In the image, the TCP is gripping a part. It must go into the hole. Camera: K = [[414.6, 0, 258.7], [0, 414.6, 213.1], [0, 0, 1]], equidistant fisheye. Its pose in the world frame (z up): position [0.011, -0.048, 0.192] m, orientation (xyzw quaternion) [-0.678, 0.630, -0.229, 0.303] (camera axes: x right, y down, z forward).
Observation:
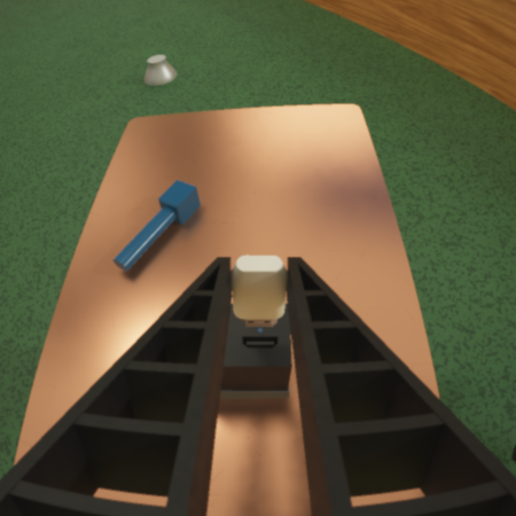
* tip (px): (258, 322)
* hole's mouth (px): (260, 342)
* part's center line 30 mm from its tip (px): (259, 277)
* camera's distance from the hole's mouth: 17.3 cm
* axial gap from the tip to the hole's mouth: 0.0130 m
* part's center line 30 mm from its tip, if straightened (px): (259, 277)
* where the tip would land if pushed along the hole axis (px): (258, 337)
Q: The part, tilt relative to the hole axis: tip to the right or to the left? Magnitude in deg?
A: 0°
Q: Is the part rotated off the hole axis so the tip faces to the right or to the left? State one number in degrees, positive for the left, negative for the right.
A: 0
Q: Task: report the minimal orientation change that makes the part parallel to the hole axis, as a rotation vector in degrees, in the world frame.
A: [0, 0, 0]
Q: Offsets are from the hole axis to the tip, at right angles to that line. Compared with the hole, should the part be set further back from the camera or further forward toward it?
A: Further forward
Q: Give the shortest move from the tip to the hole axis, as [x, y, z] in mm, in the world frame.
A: [-2.1, -0.8, 0.0]
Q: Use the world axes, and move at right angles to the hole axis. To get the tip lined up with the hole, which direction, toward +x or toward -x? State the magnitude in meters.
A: -x, 0.0021 m
